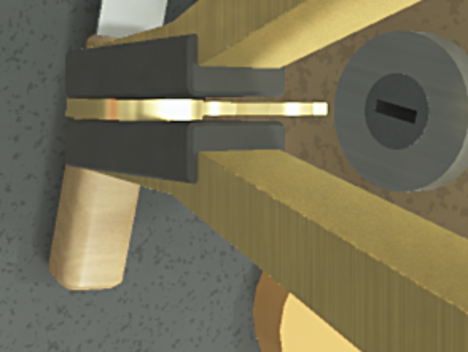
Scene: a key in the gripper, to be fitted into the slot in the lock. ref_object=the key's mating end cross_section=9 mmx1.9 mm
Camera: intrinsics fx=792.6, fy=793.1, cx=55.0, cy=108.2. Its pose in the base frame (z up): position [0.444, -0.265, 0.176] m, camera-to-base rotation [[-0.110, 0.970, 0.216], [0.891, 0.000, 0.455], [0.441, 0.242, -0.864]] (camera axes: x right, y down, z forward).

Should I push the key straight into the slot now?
No. Turn the key 12.3 degrees clockwise, as seen from its tail end. Shift the key 0.6 mm toward the bottom of the picture and 1.4 mm to the far side. Then push it straight in.
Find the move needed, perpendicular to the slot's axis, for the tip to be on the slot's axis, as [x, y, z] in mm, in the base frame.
[0.9, 0.0, -1.3]
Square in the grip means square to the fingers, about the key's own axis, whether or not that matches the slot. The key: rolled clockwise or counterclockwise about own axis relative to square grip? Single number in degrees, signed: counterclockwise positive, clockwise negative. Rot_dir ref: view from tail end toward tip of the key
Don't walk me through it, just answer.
-1.7
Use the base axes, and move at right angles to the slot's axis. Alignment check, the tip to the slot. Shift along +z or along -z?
-z
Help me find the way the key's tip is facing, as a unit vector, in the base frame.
[0.00, 1.00, 0.00]
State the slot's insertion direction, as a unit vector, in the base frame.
[0.00, 1.00, 0.00]
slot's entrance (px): (395,111)
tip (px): (320,108)
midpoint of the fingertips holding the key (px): (106,108)
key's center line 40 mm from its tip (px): (133,108)
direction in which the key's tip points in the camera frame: [0.89, 0.00, 0.45]
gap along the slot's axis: 21.3 mm
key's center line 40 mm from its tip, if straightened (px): (133,108)
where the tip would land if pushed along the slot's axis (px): (401,108)
